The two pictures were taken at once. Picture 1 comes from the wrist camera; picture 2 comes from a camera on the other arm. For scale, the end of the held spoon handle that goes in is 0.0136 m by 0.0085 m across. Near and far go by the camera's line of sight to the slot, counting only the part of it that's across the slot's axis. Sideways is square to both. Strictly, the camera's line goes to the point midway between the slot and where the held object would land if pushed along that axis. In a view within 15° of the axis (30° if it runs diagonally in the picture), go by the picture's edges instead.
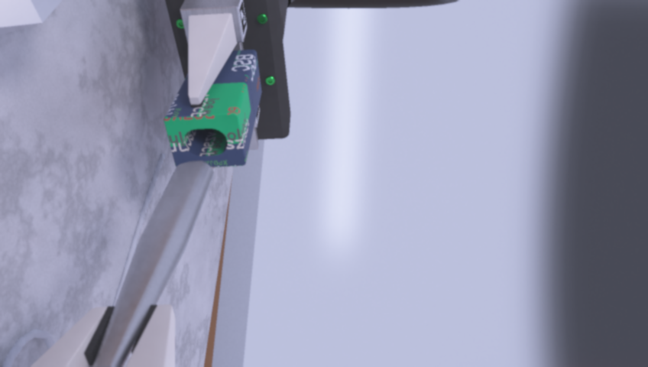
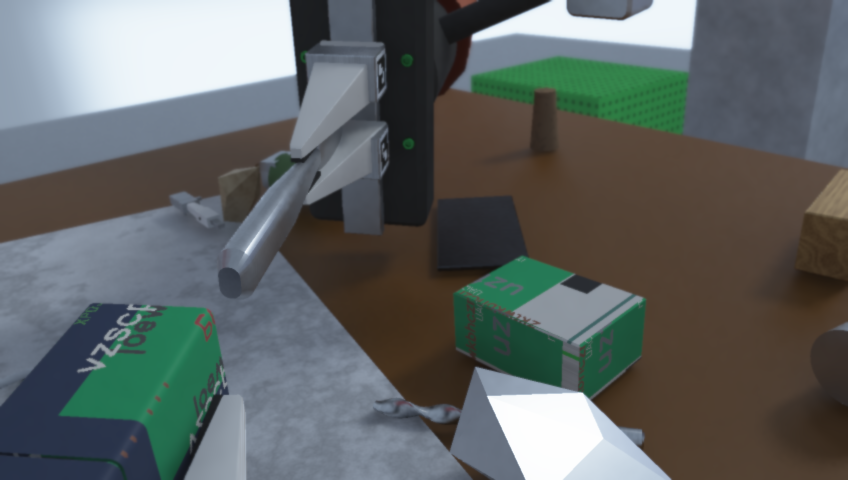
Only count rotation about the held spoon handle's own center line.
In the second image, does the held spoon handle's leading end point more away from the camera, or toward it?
Toward
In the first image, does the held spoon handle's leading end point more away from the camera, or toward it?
Away
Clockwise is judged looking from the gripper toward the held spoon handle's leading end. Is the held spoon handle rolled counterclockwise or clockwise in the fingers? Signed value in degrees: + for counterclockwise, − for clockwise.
3
